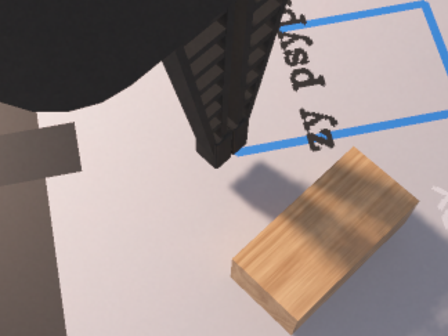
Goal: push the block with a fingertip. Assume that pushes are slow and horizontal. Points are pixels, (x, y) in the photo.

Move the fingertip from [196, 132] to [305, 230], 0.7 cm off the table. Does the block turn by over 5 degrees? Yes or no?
No
